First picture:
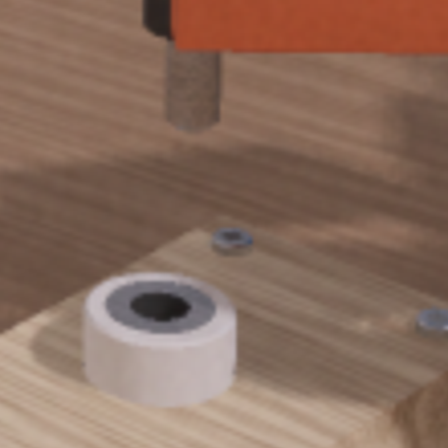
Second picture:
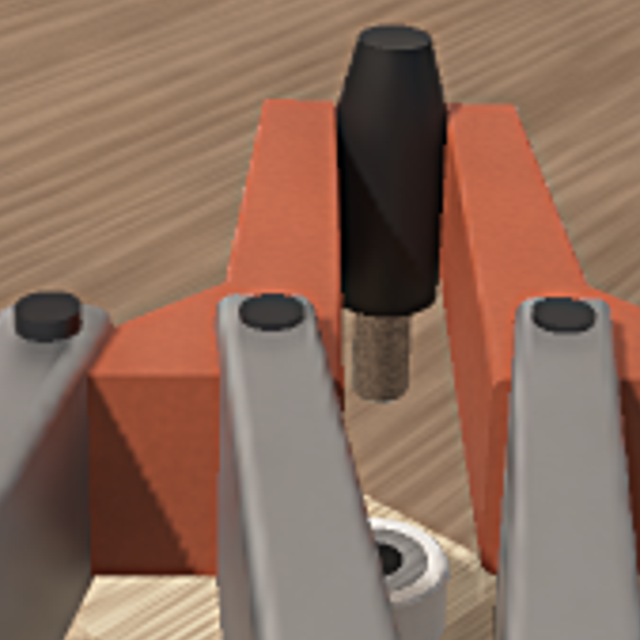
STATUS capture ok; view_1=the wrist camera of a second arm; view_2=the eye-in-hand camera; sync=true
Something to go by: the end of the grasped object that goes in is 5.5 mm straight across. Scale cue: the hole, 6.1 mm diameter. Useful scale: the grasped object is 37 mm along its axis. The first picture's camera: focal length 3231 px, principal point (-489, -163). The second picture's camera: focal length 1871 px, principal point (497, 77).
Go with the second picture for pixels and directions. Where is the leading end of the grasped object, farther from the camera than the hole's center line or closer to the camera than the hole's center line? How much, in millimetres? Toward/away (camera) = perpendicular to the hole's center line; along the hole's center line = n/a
Closer, 2.6 mm
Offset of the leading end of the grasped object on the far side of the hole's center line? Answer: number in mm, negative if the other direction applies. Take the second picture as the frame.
-2.6
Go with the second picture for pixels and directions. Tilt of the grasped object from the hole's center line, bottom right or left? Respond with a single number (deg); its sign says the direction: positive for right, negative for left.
0
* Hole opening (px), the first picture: (160, 306)
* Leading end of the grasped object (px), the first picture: (191, 123)
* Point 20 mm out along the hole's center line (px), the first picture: (164, 129)
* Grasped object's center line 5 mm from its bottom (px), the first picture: (193, 78)
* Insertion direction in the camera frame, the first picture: [0.05, 0.94, 0.35]
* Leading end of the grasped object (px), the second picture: (379, 394)
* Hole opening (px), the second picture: (373, 559)
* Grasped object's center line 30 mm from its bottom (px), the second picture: (392, 104)
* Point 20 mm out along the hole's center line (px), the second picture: (381, 387)
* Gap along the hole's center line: 20.8 mm
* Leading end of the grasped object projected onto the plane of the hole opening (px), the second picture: (371, 575)
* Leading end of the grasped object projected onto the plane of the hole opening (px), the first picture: (186, 308)
